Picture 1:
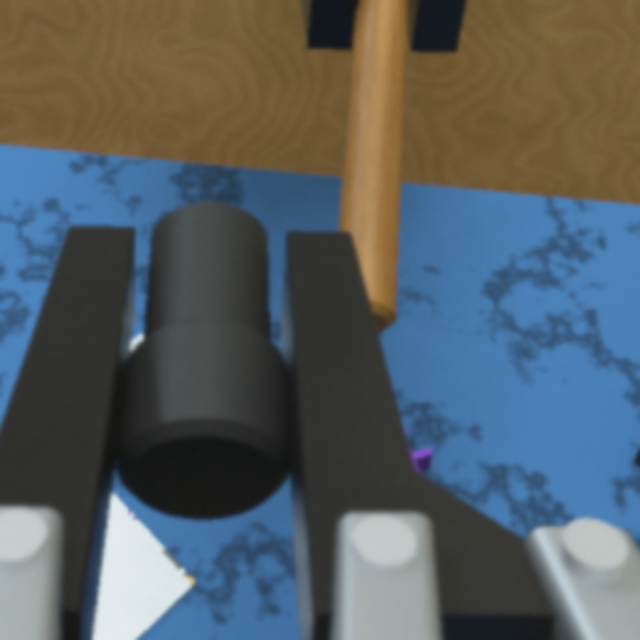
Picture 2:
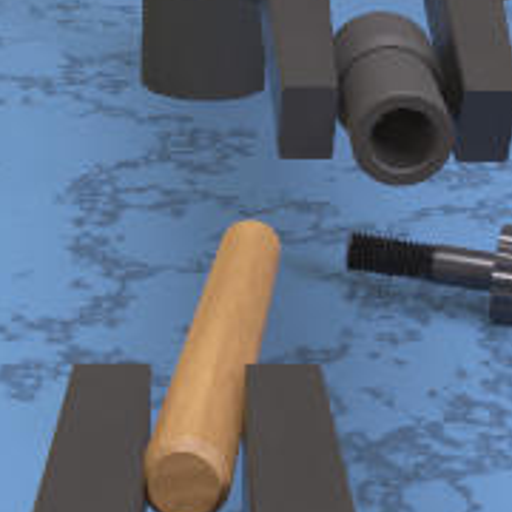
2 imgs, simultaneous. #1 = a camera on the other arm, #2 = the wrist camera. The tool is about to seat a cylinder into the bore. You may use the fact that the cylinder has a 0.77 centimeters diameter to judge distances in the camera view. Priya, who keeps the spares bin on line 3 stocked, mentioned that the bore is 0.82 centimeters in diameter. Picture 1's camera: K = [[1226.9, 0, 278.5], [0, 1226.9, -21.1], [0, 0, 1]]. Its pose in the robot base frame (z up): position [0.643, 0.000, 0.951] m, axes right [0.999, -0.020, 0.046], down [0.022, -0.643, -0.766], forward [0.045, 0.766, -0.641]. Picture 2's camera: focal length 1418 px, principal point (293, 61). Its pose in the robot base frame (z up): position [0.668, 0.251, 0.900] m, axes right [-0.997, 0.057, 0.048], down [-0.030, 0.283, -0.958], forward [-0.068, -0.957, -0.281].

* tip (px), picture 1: (363, 322)
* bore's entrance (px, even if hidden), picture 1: (209, 240)
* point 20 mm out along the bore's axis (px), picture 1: (213, 116)
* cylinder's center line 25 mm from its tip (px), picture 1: (373, 151)
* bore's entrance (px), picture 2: (403, 140)
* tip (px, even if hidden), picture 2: (251, 247)
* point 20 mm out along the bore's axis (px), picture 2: (425, 211)
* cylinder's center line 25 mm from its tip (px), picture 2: (231, 315)
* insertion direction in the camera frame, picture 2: [-0.05, -0.34, 0.94]
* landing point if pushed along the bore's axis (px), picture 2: (250, 244)
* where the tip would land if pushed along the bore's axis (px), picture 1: (363, 328)
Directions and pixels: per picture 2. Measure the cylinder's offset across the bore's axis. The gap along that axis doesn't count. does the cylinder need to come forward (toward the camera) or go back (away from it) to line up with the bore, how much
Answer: forward, 10.6 mm
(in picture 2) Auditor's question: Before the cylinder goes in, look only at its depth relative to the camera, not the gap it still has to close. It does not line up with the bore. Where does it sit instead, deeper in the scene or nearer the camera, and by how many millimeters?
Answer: Deeper in the scene, 10.6 mm
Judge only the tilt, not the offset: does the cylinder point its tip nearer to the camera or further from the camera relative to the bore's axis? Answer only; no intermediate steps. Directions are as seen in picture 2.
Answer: further
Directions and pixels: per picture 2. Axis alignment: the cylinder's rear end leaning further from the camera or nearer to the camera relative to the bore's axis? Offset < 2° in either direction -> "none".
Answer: nearer
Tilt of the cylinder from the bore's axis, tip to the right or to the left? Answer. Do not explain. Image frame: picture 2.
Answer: right
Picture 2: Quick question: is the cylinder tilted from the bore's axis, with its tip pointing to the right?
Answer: yes
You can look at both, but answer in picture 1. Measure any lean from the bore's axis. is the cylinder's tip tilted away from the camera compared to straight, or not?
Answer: yes
